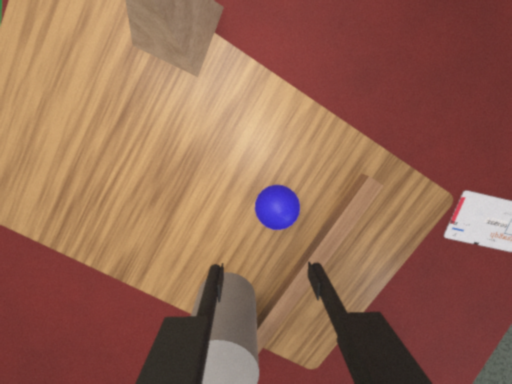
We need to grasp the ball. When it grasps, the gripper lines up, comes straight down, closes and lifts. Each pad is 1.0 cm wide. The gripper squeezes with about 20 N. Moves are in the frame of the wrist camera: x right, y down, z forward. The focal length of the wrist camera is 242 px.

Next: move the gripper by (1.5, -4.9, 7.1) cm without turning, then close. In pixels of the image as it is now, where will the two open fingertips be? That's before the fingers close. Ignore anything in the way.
(251, 188) and (307, 188)

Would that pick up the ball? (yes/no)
no
